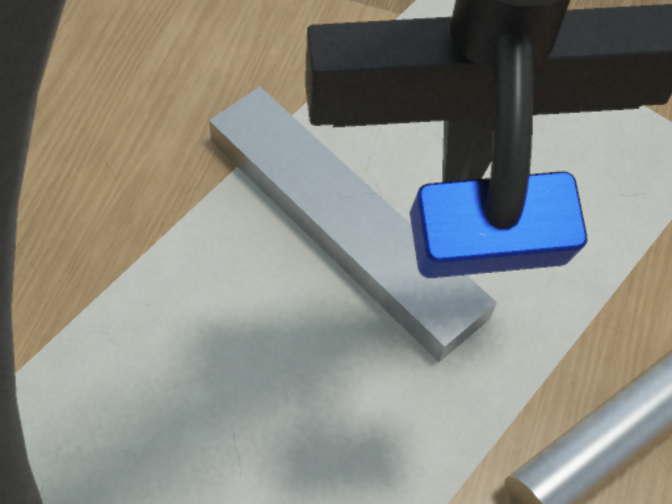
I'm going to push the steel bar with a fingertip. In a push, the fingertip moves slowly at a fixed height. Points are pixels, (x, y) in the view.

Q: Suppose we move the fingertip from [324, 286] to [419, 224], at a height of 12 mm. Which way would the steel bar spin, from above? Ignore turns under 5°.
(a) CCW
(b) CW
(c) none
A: a
